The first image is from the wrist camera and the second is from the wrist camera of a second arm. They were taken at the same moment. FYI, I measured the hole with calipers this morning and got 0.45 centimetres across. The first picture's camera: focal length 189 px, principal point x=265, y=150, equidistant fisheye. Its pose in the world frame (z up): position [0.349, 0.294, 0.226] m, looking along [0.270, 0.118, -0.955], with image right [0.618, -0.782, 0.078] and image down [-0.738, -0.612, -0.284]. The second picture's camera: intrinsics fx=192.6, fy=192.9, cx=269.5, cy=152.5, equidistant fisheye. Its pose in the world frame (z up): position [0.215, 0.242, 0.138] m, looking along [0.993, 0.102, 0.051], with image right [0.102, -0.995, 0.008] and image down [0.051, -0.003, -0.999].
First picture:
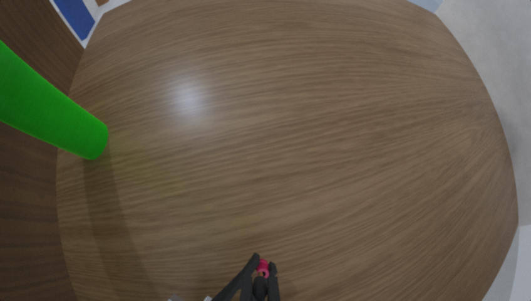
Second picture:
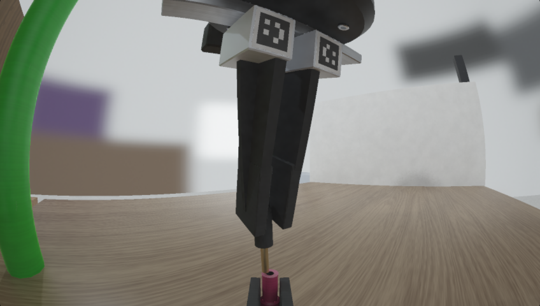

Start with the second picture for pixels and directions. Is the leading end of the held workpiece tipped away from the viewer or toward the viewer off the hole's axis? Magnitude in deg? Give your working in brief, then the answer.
Leading end at x=265, y=272
20 mm back along its center line: x=263, y=241
If it were straight, that would be at x=265, y=240
The difference has a component of 0.4 px toward the viewer
At about 0.73 px/mm, that's 0.4 / 0.73 = 0.5 mm
Its tail end leans asin(0.5 / 20) = 1° that way, so its leading end points away from the viewer
=> Away, 1 deg
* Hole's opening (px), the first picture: x=263, y=274
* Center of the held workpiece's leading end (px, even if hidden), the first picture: x=260, y=273
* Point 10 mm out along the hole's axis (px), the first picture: x=263, y=278
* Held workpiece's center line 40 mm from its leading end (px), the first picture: x=260, y=295
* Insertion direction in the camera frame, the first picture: [-0.07, 0.29, 0.96]
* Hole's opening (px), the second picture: x=269, y=273
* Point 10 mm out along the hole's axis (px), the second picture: x=269, y=258
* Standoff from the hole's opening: 1.1 mm
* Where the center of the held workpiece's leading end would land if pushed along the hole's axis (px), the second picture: x=265, y=273
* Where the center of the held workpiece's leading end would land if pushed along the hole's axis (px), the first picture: x=260, y=272
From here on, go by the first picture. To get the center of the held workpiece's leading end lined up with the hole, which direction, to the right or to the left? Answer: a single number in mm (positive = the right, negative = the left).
2.1
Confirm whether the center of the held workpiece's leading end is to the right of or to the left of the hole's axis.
Left
